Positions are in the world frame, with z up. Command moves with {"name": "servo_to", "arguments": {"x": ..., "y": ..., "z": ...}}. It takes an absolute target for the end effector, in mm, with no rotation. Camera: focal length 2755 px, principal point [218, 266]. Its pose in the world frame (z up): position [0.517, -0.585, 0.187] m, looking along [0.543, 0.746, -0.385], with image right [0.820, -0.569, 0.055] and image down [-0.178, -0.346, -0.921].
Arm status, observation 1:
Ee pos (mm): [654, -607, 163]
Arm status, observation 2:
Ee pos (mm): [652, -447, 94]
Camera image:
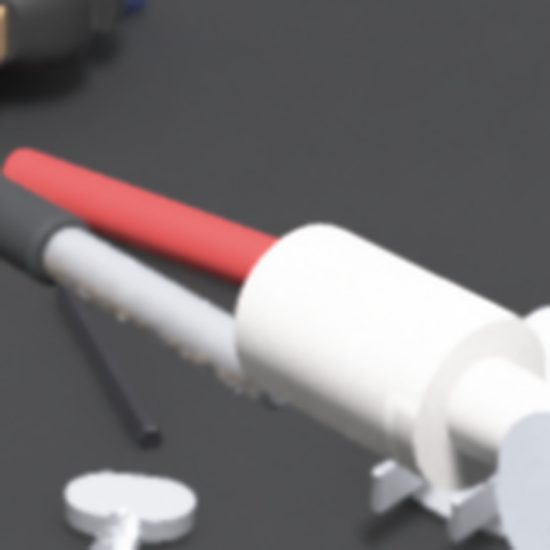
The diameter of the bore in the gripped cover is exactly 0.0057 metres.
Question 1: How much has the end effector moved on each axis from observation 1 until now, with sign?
[-2, 160, -69]
